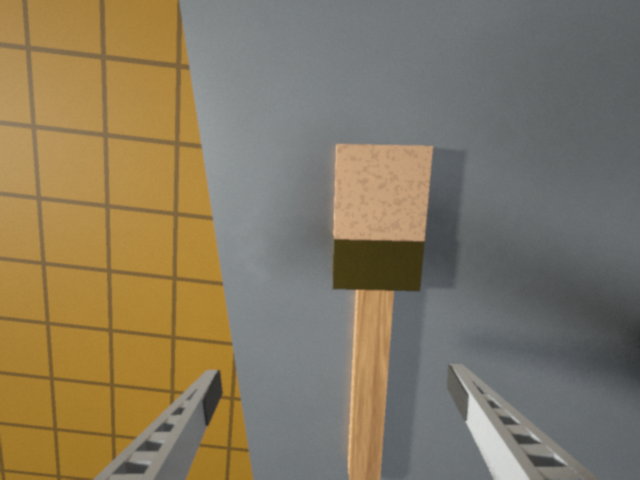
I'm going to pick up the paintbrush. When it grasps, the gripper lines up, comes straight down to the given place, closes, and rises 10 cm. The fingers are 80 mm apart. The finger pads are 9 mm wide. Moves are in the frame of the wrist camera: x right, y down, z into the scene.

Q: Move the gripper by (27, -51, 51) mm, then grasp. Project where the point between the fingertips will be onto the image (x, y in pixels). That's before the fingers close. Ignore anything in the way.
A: (382, 235)

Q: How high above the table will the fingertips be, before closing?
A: 8 mm

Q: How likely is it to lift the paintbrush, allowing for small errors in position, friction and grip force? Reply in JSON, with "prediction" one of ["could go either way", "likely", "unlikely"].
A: {"prediction": "likely"}

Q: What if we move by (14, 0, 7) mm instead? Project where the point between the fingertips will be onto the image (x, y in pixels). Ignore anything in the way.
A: (369, 370)

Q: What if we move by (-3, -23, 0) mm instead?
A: (324, 313)

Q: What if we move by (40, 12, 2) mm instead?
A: (444, 409)

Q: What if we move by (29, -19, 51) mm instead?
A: (388, 301)

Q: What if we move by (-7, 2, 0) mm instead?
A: (313, 385)

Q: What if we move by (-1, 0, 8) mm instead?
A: (329, 370)

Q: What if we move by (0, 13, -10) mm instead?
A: (334, 429)

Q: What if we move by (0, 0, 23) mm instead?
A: (331, 356)
